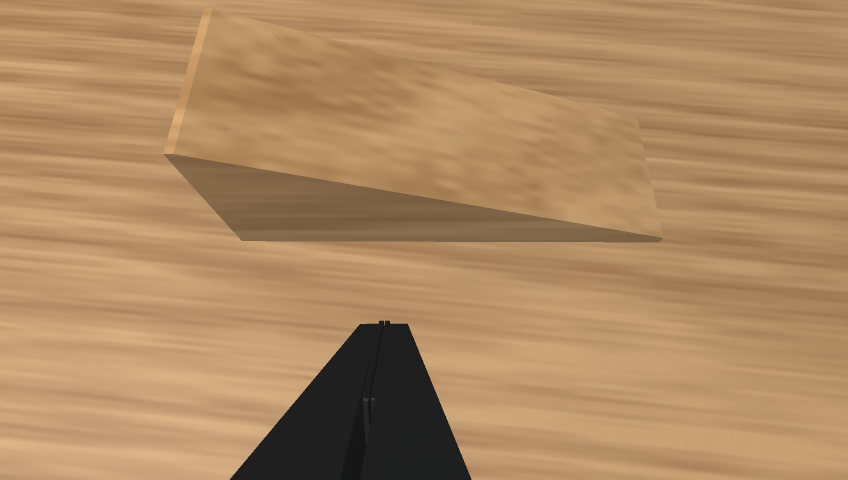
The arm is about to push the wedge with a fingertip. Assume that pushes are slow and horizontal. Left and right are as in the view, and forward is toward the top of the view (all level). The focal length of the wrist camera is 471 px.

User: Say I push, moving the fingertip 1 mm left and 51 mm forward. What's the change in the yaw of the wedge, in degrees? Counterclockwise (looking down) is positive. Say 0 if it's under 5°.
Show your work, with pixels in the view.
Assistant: The push goes from [386, 354] to [389, 162].
In the view, it goes mostly up.
The center of mass is at [386, 150]. Projected to the push's height, it's at [387, 154].
The push's line passes through the center of mass.
Pushing up, through the center of mass, slides it with almost no turn.
Answer: 0

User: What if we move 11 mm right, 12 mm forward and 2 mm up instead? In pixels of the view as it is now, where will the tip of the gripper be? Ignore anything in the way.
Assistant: [435, 299]
